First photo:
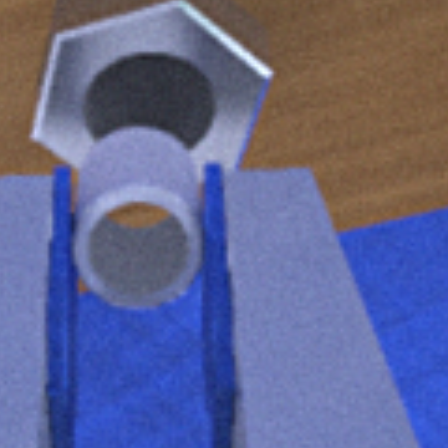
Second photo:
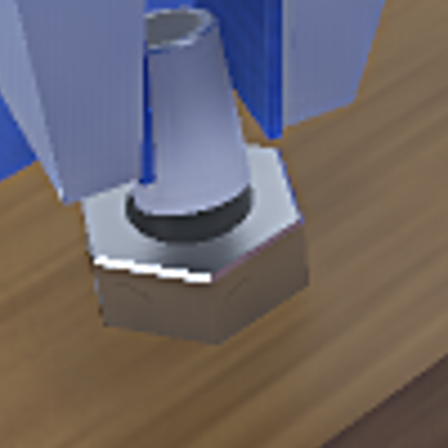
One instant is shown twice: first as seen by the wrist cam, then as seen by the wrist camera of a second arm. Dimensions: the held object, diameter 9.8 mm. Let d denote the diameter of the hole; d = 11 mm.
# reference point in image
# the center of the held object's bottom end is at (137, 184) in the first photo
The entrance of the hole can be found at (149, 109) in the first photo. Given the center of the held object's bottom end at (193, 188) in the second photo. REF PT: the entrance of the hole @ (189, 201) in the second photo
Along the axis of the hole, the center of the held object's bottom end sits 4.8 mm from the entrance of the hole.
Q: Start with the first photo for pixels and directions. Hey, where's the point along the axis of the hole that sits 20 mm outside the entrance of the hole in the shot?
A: (153, 264)
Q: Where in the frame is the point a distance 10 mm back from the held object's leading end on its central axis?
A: (138, 229)
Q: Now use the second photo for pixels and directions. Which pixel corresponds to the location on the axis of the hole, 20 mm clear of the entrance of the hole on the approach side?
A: (166, 9)
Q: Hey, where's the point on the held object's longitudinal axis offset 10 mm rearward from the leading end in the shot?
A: (167, 76)
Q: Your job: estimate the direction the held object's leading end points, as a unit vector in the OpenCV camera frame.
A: [0.18, 0.92, 0.35]
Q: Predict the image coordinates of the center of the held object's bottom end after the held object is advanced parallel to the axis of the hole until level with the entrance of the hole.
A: (198, 232)
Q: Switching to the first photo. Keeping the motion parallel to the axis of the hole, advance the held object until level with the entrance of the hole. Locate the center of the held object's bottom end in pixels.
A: (137, 150)
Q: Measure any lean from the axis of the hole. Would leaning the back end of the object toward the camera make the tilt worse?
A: Yes
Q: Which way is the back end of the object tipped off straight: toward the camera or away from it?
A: The back end is tipped toward the camera.
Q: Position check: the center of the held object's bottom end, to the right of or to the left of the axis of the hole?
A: left
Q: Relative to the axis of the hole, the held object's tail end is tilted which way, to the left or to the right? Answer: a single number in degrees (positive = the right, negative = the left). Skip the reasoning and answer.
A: 0
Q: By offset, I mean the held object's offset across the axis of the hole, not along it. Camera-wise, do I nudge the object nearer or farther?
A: nearer
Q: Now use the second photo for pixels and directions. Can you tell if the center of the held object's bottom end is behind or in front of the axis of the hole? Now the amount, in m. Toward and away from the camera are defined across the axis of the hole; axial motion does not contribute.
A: in front, 0.004 m
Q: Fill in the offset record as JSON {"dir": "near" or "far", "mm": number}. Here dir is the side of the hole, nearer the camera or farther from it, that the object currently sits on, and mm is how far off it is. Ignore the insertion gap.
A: {"dir": "near", "mm": 4}
